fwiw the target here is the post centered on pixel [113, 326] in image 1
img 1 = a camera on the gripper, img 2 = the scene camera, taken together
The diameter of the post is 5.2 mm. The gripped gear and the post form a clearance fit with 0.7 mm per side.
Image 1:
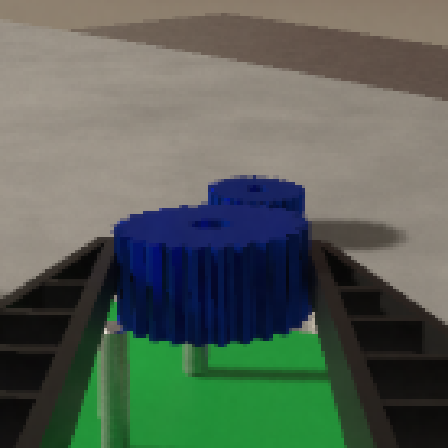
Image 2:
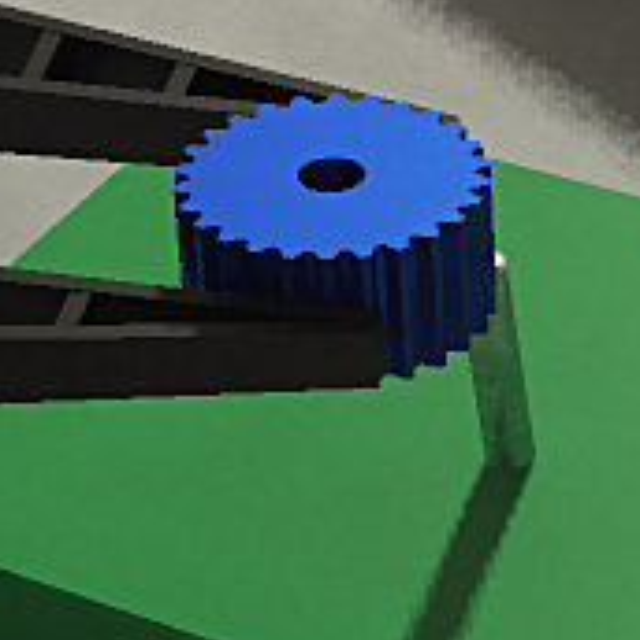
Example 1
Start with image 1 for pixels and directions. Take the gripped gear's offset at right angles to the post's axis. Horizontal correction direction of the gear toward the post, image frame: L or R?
L
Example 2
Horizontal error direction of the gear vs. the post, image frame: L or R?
R
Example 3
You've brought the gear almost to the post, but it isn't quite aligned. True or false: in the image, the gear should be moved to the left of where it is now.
True
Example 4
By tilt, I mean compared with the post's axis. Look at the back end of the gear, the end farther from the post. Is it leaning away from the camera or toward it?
Away
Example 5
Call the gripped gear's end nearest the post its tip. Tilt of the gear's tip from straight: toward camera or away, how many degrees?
Toward, 4°
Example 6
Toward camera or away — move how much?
10.3 mm away from the camera.
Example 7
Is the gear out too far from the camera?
No
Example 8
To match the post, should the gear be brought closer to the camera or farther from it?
Farther
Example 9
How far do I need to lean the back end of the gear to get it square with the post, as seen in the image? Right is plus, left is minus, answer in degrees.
3°
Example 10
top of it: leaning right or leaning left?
left
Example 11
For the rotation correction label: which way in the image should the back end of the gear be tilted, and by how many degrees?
Right, 3°
